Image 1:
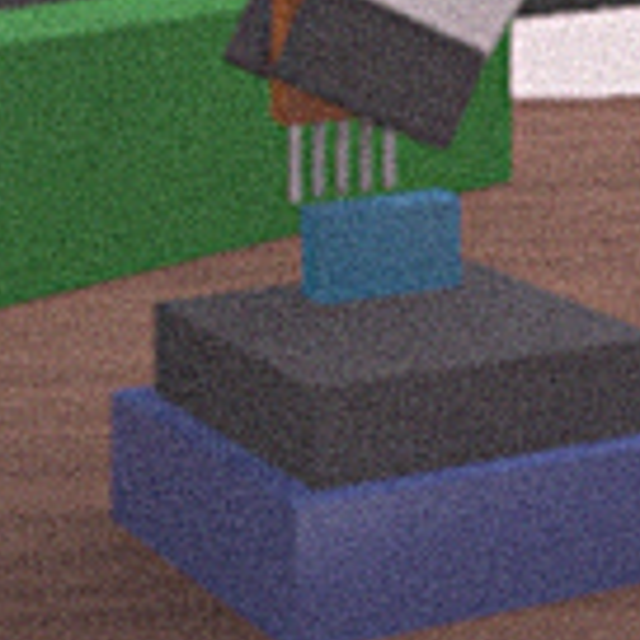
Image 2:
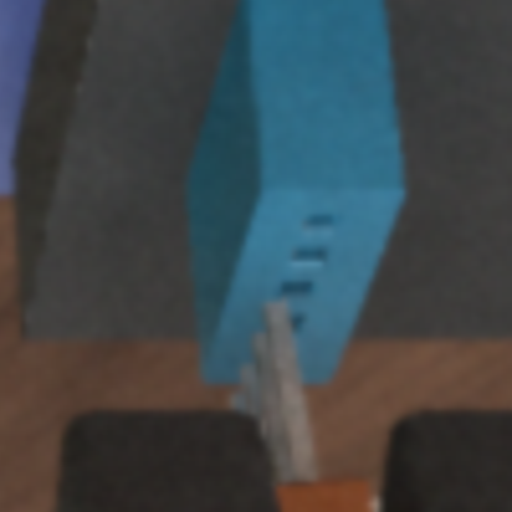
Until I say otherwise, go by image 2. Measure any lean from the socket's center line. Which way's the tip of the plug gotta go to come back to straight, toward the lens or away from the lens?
Away
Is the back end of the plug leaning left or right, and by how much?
Right, 4°
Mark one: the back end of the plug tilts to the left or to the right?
right
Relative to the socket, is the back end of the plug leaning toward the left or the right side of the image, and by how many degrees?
Toward the right side, 4 degrees
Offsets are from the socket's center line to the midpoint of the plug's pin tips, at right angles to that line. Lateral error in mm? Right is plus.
-1.9 mm
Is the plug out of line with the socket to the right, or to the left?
left
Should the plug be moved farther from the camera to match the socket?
No
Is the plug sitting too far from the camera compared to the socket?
Yes
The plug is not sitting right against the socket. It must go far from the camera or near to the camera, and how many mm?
Near to the camera, by 3.6 mm.
